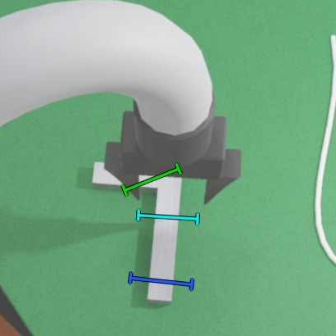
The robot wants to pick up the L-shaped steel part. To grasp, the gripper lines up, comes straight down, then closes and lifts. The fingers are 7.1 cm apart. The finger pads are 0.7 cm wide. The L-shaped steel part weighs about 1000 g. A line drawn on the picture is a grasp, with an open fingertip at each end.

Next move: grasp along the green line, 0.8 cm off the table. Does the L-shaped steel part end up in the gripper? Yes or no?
No
